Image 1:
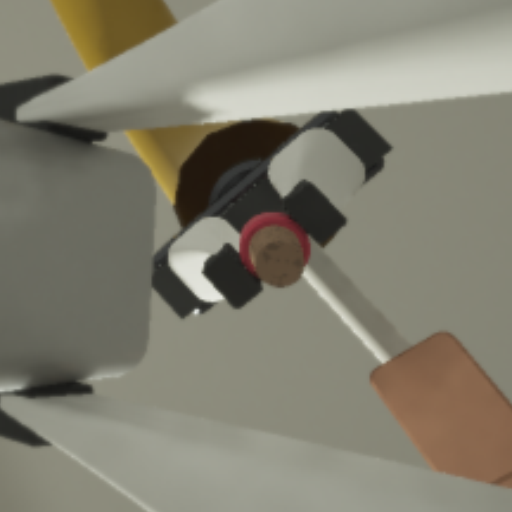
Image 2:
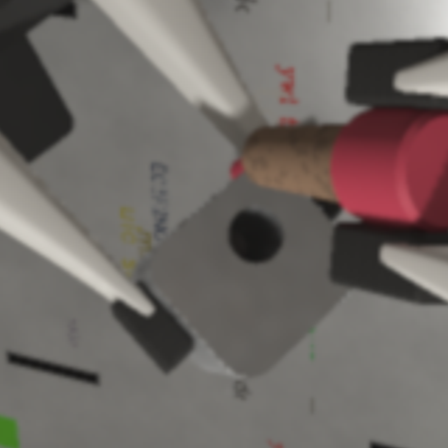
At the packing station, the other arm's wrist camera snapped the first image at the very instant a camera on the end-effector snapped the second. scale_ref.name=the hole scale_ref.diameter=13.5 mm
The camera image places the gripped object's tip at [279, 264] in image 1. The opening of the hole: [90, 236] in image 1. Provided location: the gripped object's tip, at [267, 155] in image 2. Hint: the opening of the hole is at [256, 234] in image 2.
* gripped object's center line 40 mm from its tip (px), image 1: [273, 244]
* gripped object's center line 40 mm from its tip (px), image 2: [421, 169]
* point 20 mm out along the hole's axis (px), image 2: [275, 226]
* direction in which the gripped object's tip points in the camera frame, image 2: [-0.59, -0.01, 0.81]
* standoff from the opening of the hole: 60.3 mm
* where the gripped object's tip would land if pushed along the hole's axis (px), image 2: [210, 199]
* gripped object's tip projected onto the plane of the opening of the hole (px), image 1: [154, 254]
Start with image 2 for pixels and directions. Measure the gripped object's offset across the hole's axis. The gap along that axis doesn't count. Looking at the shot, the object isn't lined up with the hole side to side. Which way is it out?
Left
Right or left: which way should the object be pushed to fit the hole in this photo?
It should be pushed to the right.
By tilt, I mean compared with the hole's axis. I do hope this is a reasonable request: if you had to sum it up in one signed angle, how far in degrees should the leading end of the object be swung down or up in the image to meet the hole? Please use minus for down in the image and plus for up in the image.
-11°
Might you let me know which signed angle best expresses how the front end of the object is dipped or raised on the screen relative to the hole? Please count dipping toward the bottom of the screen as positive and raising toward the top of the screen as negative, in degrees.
-11°
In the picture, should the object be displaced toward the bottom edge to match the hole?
Yes
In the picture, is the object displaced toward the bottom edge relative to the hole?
No
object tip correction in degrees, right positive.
21
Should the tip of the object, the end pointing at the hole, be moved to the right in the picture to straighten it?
Yes
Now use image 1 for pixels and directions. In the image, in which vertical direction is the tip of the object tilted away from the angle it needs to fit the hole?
Down
